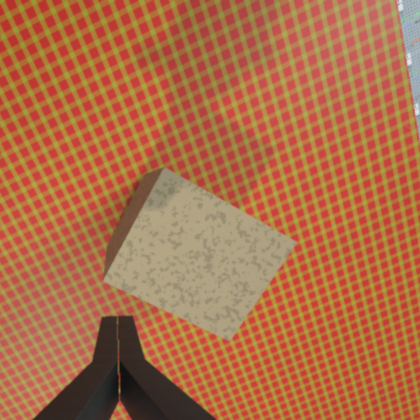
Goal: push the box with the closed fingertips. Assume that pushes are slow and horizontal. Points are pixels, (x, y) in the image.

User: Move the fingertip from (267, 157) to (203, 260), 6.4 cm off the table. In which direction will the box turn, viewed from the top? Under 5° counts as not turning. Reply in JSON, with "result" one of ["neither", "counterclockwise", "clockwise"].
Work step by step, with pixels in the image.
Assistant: In the image, it goes mostly down.
The center of mass is at (180, 245). Projected to the push's height, it's at (188, 251).
The push's line passes right of the center of mass.
Pushing down, right of the center of mass, turns it clockwise.
Answer: {"result": "clockwise"}
